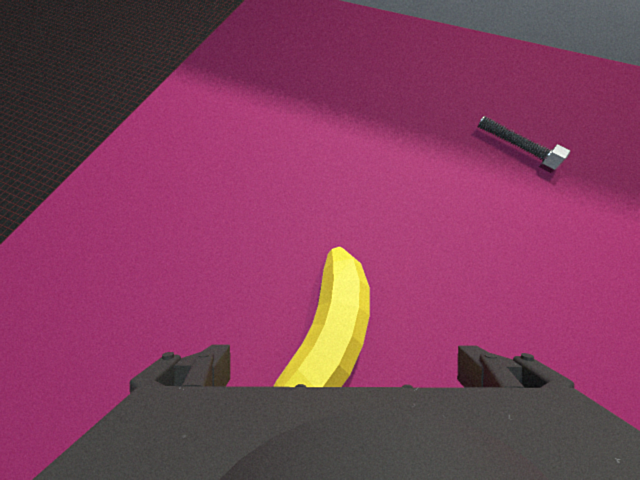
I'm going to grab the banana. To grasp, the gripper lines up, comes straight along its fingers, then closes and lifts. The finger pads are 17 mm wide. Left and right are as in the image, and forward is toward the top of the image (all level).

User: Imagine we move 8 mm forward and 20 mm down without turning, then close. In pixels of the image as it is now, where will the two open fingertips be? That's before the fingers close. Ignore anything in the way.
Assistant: (241, 349) and (439, 350)

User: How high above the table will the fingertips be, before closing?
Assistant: 40 mm

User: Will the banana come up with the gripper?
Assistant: No

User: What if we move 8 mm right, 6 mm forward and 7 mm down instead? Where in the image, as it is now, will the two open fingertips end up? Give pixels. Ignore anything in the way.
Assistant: (251, 350) and (464, 351)

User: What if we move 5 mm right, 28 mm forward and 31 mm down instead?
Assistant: (258, 318) and (436, 319)

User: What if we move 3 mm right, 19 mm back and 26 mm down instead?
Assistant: (245, 407) and (452, 408)

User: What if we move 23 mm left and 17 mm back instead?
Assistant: (174, 403) and (413, 404)

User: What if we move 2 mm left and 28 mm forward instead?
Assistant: (233, 304) and (442, 305)

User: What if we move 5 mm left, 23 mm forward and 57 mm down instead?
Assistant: (249, 334) and (410, 334)

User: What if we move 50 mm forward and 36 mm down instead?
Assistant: (255, 285) and (420, 286)
